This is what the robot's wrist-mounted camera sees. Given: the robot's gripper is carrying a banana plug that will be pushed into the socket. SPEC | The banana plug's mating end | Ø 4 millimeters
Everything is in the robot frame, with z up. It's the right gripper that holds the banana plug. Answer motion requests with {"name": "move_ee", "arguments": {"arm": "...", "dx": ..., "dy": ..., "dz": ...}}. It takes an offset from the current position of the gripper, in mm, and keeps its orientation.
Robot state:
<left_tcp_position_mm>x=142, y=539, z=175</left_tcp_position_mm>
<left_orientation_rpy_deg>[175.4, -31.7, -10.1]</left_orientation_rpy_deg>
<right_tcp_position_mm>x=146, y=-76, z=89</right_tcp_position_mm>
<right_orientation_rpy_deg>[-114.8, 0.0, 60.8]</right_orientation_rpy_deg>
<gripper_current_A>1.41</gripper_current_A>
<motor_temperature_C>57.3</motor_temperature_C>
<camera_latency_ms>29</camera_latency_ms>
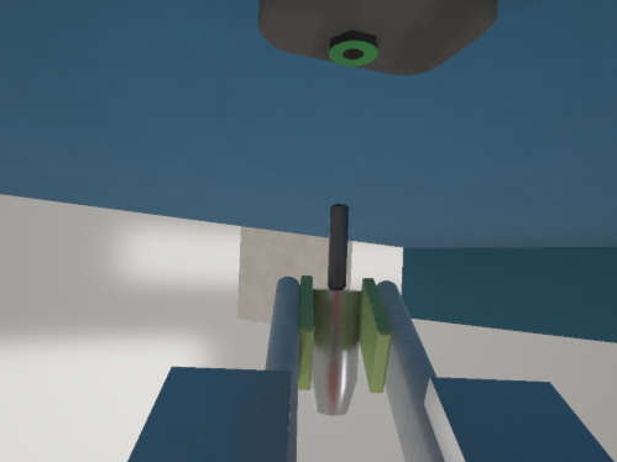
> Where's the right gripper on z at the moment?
89 mm
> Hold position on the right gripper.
{"name": "move_ee", "arguments": {"arm": "right", "dx": 0, "dy": 0, "dz": 0}}
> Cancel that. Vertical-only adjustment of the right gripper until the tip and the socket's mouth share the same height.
{"name": "move_ee", "arguments": {"arm": "right", "dx": 0, "dy": 0, "dz": -33}}
